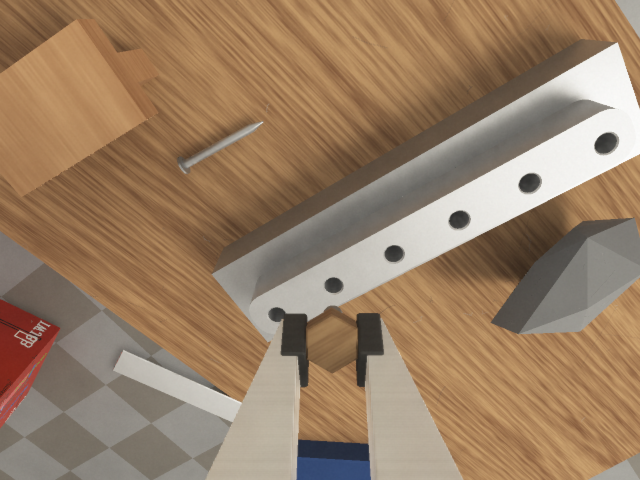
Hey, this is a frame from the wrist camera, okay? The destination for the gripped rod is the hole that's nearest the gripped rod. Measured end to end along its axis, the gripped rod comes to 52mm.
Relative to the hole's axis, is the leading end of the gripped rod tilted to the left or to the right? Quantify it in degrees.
0 deg

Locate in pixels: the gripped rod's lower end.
[332, 315]

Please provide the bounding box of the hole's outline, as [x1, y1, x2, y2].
[324, 278, 342, 293]

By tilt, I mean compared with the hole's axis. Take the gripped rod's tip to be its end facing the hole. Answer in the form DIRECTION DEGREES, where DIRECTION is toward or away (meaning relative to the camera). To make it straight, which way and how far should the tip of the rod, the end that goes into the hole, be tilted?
toward 26

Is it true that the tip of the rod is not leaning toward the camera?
Yes

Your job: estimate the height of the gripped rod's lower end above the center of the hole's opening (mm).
27 mm

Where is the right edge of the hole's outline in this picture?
[342, 286]

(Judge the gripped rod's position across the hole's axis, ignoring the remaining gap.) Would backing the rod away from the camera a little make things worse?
No

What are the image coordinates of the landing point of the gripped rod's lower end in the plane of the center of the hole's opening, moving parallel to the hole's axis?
[332, 279]

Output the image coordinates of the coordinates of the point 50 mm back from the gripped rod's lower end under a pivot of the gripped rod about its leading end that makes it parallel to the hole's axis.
[333, 411]

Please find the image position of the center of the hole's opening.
[333, 286]
